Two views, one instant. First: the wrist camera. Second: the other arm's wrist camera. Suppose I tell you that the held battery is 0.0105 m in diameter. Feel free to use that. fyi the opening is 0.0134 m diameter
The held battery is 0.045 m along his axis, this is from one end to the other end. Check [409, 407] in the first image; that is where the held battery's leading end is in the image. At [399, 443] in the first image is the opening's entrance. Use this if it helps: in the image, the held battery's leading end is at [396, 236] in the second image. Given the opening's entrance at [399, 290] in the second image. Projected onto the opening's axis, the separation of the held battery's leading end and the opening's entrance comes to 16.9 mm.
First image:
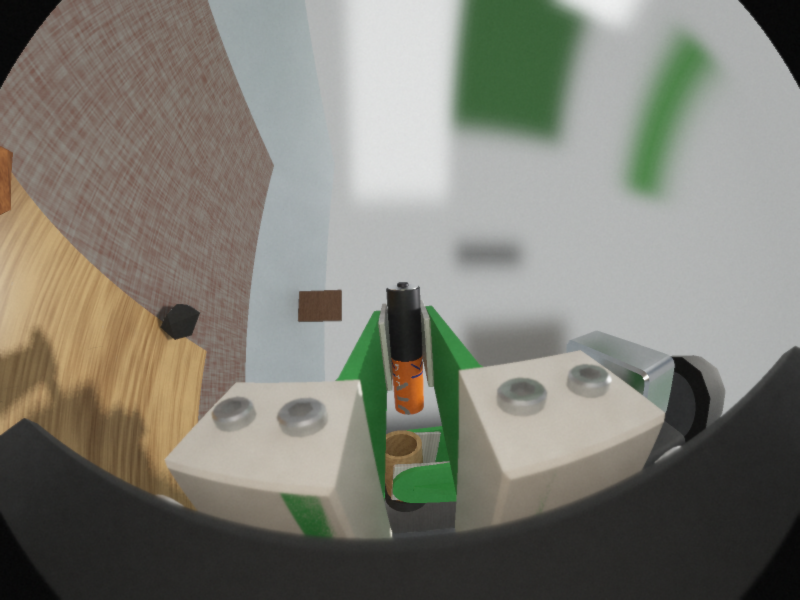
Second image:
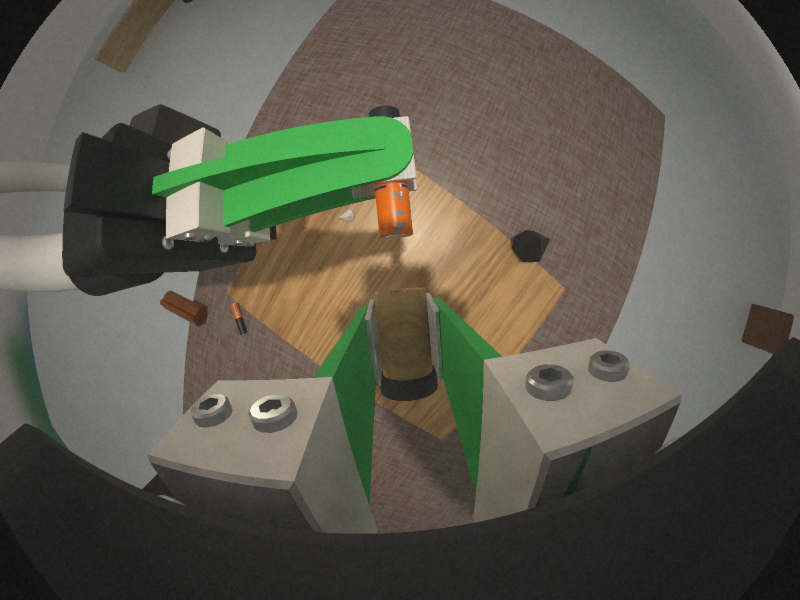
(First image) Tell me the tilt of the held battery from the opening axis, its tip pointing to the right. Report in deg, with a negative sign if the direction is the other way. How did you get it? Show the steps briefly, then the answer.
Tip at [409, 407]
30 mm back along its center line: [405, 329]
If it were straight, that would be at [402, 330]
The difference has a component of 3.3 px to the right
At about 3.11 px/mm, that's 3.3 / 3.11 = 1.1 mm
Its back end leans asin(1.1 / 30) = 2° that way, so its tip points to the left
=> -2
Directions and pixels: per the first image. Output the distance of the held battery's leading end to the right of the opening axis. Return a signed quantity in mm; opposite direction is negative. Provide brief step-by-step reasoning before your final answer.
Tip at [409, 407], opening at [399, 443]
Gap along the axis ≈ 16.9 mm
Pushed straight in, it lands at [412, 441]
Its miss has a component of 13.3 px to the right
Scale that way ≈ 2.57 px/mm
Offset = 13.3 / 2.57 = 5.2 mm
=> +5.2
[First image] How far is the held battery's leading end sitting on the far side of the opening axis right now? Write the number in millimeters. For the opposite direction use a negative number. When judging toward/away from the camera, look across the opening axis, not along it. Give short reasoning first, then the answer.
The first image: tip at [409, 407], opening at [399, 443]
The second image: tip at [396, 236], opening at [399, 290]
Let g be the gap along the axis, d the offset away from the first image's camera, and s the offset to the right in the first image
s ≈ 5.2 mm
In the first image it looks 13.0 mm out along the axis: 0.74 g + 0.67 d - 0.02 s = 13.0
In the second image it looks 0.6 mm across the axis (right is positive): 1.0 d - 0.04 s = 0.6
Solving: g = 17.0 mm, d = 0.8 mm
=> +0.8
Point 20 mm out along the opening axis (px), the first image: [394, 403]
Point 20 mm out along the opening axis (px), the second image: [393, 230]
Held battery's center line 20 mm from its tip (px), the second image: [390, 175]
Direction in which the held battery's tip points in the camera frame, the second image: [0.10, 0.99, 0.13]
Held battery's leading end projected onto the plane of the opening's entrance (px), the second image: [401, 291]
